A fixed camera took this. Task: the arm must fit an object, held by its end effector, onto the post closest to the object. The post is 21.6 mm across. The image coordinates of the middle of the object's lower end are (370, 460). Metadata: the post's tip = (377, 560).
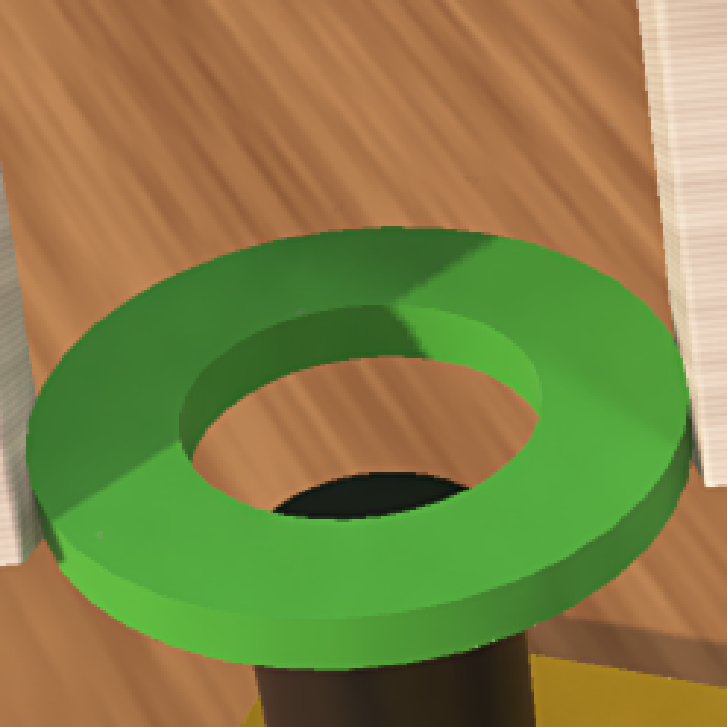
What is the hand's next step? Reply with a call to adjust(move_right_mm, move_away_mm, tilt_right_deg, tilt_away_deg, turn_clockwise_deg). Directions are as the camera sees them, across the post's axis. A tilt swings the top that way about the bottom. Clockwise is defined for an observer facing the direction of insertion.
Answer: adjust(-0.6, -0.8, 0, -3, 0)
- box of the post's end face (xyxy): [237, 471, 516, 654]
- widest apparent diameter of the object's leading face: 655 px
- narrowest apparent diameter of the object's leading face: 387 px
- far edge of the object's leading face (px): (342, 281)
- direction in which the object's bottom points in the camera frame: [-0.03, 0.75, 0.66]
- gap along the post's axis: 9.5 mm
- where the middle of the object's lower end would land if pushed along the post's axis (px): (383, 552)
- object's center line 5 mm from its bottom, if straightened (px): (362, 409)
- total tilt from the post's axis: 3°
